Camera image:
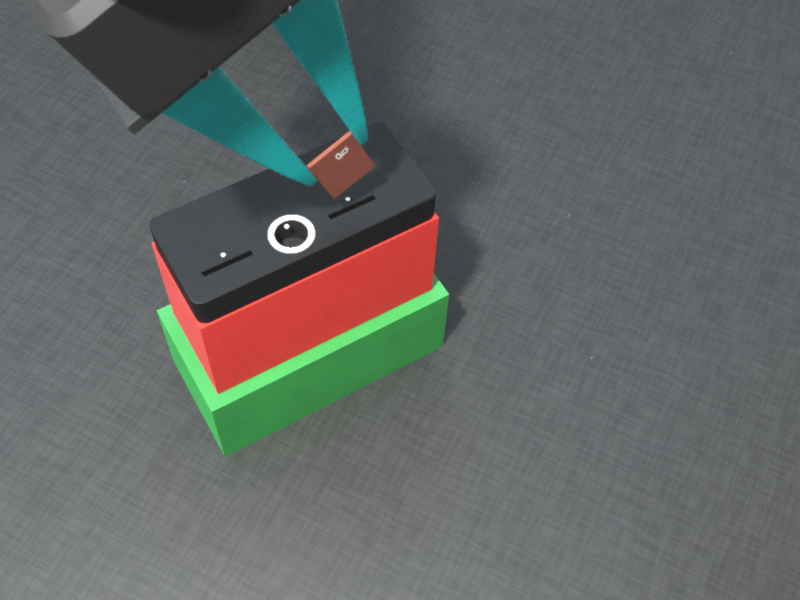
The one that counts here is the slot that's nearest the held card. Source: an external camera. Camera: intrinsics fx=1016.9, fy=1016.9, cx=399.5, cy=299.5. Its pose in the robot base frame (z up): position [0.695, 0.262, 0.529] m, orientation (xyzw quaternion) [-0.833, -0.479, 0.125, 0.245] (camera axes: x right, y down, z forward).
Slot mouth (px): (352, 206)
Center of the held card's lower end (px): (353, 181)
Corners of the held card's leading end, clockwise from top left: (332, 196), (373, 163), (375, 166), (334, 199)
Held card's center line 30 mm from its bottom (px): (330, 151)
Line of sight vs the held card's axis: 32°
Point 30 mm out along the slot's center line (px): (351, 165)
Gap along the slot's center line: 20.5 mm
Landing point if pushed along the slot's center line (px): (354, 208)
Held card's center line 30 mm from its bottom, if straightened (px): (353, 137)
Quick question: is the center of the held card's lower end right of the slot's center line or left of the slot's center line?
Right
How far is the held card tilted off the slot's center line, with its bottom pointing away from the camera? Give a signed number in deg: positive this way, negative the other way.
12
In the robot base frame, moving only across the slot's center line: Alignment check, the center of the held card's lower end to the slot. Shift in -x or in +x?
-x
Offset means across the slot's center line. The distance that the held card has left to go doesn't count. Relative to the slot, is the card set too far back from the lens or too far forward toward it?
Too far forward toward the lens, 1.4 mm.
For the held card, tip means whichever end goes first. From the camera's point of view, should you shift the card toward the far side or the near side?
The far side
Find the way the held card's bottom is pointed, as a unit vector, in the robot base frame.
[-0.02, 0.38, -0.92]
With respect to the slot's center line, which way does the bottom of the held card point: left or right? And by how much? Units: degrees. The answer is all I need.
Right, 19°
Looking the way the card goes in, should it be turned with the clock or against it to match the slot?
With it
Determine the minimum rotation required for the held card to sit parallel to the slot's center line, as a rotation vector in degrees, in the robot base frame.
[-22, -1, 0]
